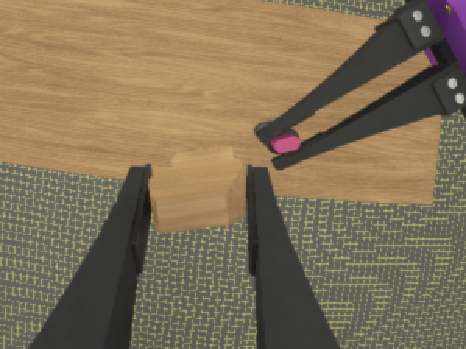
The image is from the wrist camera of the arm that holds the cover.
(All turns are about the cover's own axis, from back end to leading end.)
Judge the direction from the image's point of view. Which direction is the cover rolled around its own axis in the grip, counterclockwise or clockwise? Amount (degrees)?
8 degrees counterclockwise

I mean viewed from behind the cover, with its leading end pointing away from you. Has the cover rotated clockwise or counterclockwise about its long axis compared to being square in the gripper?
counterclockwise
